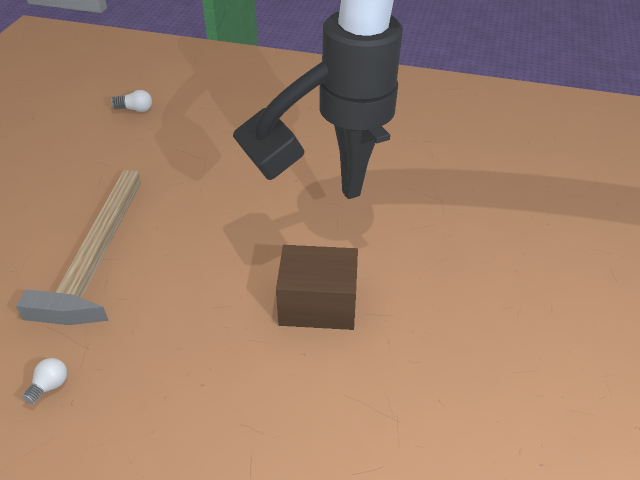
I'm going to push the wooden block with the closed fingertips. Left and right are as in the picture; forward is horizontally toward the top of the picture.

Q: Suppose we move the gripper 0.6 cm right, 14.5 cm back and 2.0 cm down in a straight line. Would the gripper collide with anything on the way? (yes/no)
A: yes
